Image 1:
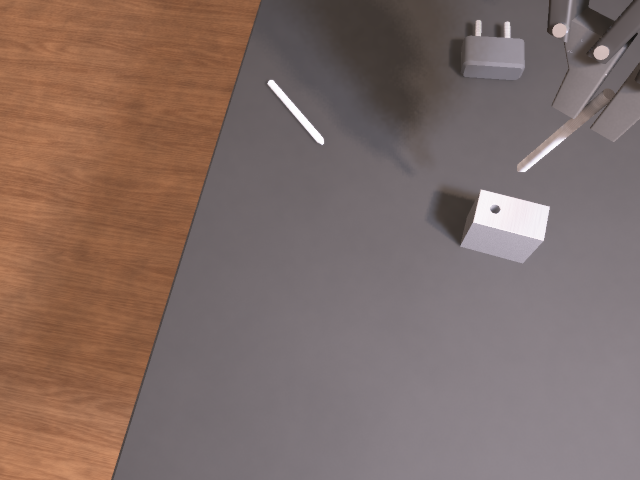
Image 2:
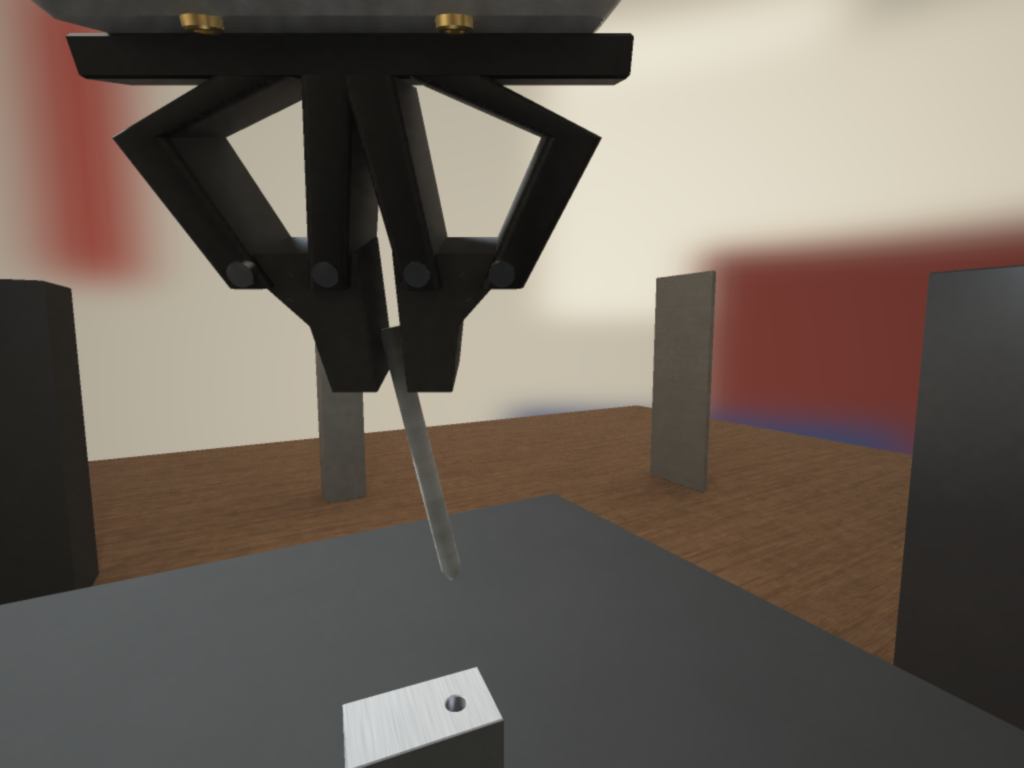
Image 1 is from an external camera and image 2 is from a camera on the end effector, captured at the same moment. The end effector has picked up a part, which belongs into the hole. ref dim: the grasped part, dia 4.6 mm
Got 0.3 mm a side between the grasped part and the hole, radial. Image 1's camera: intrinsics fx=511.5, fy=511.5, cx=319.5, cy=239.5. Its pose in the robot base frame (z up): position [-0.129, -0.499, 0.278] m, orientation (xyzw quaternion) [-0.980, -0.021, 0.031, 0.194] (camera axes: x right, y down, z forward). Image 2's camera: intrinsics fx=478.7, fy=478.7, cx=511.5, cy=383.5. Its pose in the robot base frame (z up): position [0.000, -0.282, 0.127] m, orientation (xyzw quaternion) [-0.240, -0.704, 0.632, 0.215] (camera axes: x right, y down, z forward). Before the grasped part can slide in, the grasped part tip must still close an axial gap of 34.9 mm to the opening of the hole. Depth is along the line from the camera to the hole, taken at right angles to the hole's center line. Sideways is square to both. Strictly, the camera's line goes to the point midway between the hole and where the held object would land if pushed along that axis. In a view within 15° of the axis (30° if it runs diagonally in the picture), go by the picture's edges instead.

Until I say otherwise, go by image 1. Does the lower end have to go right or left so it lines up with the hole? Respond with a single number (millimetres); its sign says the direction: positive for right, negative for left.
-0.1

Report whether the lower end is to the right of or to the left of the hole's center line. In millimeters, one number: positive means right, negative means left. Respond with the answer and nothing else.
0.1

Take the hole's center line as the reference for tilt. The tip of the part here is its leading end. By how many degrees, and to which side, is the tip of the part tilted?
12° to the left

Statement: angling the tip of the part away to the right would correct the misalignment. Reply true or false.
true

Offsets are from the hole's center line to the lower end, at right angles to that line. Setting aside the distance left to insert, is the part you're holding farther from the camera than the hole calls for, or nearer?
Farther

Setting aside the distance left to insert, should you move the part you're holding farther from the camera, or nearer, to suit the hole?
Nearer

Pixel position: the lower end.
(518, 170)

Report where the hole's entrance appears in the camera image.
(495, 208)

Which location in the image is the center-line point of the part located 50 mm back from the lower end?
(589, 110)

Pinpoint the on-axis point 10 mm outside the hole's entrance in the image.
(500, 200)

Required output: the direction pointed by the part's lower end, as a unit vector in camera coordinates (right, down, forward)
[-0.16, 0.31, 0.94]

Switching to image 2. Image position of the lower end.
(453, 577)

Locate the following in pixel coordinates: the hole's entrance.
(456, 703)

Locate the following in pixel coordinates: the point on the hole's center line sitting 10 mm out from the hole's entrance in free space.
(455, 666)

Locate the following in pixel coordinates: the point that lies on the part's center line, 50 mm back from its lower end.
(401, 374)

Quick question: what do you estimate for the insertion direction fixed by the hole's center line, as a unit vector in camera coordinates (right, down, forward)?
[0.00, 0.99, 0.11]

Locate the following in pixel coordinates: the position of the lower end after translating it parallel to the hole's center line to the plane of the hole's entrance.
(455, 713)

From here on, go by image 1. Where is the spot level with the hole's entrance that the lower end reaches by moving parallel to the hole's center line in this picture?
(498, 204)
